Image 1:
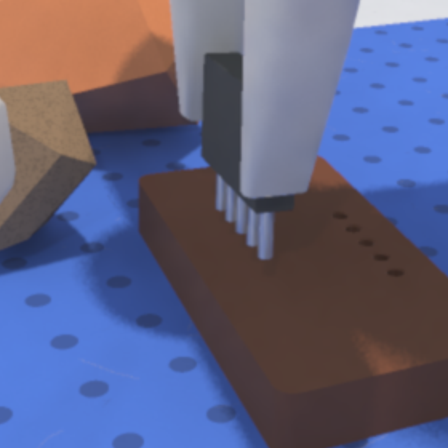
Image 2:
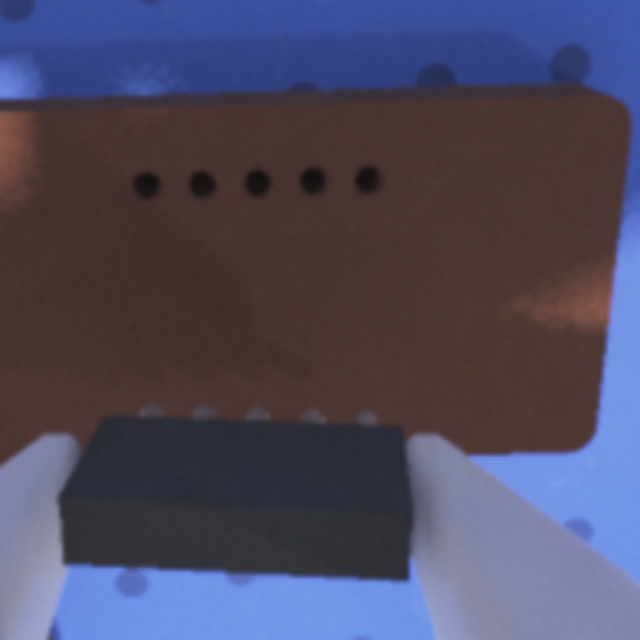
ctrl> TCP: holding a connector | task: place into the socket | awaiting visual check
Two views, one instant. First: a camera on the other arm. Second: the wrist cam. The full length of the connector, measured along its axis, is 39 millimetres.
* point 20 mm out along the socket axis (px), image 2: [259, 215]
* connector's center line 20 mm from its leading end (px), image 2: [247, 473]
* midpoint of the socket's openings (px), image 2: [257, 183]
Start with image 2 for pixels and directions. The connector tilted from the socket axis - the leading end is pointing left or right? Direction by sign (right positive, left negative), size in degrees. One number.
+5
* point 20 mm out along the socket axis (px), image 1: [372, 169]
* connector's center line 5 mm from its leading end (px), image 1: [243, 211]
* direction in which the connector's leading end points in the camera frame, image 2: [0.10, -0.36, 0.93]
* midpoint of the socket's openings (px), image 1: [366, 241]
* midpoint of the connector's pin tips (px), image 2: [258, 417]
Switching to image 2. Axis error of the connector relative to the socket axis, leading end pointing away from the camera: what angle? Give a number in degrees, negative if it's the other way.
+2
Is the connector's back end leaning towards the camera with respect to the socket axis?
yes
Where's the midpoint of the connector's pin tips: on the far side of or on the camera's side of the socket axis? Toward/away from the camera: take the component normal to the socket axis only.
far side
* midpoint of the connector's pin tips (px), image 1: [242, 231]
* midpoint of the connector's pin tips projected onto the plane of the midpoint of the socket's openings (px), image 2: [257, 396]
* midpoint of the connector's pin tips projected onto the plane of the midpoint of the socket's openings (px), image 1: [241, 261]
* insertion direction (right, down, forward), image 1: [-0.08, 0.94, 0.32]
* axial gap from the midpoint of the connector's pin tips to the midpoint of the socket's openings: 8.2 mm
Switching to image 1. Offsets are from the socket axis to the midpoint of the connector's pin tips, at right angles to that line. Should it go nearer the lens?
No
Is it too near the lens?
Yes
